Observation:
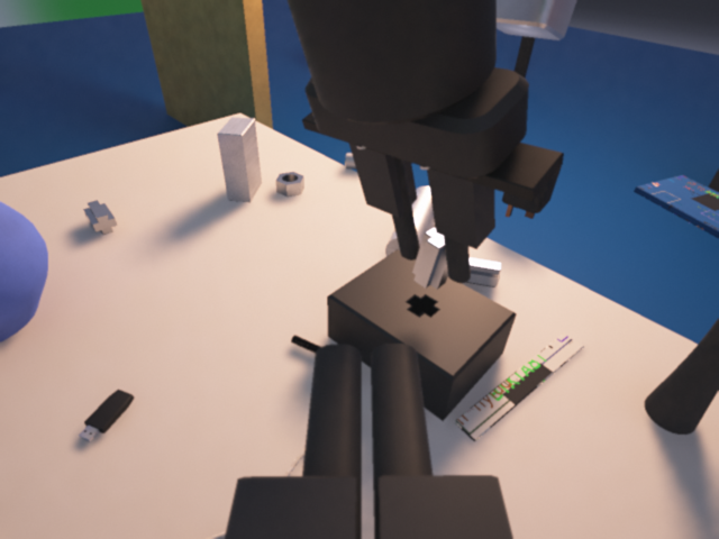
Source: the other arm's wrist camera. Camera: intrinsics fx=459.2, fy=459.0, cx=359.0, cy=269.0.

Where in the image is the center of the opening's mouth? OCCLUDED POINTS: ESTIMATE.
(422,305)
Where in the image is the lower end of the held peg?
(428,278)
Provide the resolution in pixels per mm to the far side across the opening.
1.1
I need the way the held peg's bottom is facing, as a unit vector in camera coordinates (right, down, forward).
[-0.15, 0.74, 0.65]
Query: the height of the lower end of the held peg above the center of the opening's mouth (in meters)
0.0238 m
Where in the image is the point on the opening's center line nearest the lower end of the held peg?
(427,276)
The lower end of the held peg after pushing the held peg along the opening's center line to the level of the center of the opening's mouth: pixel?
(423,307)
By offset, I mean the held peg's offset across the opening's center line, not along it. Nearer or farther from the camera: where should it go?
farther
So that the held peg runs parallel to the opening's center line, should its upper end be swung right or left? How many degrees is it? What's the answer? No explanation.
Left, 7.2°
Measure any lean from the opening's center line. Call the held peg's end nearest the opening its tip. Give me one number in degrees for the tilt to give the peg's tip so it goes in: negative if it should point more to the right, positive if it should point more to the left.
-7.2°
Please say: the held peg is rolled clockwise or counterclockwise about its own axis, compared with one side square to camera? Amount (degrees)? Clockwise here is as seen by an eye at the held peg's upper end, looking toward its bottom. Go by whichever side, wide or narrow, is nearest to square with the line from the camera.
Clockwise, 23.9°
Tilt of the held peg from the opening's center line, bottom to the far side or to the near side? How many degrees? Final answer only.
Far side, 0.7°
